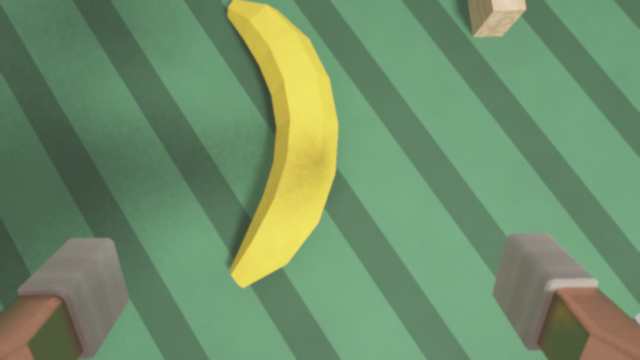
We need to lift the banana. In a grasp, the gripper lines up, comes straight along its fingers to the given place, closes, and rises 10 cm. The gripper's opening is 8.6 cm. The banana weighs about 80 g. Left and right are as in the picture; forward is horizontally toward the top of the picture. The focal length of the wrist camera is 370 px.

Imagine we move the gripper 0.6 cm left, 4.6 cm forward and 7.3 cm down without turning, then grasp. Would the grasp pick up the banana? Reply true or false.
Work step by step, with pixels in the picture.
Open fingertips: (202, 153) and (395, 152)
Their height above the table: 3.8 cm
Way in: clear.
Between the pads: nothing. They close 0.7 cm short of it.
Answer: false

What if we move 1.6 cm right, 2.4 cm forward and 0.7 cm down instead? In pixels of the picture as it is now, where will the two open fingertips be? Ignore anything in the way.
(208, 171) and (538, 169)
